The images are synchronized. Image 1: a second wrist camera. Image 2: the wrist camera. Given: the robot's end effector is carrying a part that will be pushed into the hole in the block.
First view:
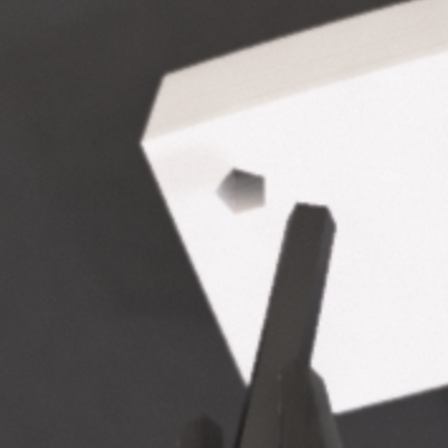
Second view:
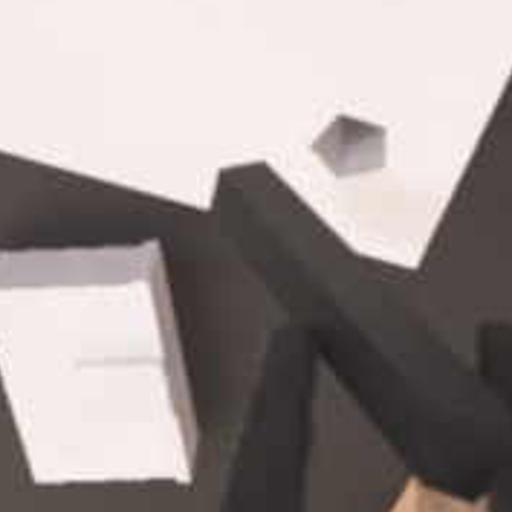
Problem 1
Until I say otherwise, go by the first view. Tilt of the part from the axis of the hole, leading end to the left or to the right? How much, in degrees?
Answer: right, 14°
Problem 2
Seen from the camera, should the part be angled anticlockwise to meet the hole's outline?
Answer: No
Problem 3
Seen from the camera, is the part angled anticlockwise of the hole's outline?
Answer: Yes
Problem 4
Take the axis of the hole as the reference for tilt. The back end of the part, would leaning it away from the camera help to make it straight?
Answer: No
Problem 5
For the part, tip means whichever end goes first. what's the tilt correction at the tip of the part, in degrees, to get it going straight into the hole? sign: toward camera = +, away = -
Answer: -25°
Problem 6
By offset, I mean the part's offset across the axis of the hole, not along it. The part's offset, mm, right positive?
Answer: 10.1 mm
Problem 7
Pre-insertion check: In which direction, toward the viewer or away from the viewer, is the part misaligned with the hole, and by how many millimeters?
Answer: Toward the viewer, 2.2 mm
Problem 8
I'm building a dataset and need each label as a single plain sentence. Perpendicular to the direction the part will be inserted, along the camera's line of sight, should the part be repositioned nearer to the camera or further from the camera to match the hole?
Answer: It should be repositioned further from the camera.
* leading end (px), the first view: (312, 216)
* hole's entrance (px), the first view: (242, 192)
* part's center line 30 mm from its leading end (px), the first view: (269, 416)
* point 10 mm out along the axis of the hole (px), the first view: (241, 223)
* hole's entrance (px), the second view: (351, 148)
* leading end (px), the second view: (243, 194)
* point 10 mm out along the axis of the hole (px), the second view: (348, 206)
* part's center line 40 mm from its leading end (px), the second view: (440, 416)
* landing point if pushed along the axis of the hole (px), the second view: (257, 116)
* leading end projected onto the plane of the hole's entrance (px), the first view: (306, 175)
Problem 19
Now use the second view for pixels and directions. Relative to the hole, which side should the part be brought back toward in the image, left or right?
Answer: Right
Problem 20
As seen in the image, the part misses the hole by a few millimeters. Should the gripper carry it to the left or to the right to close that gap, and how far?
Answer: To the right, 10.0 mm
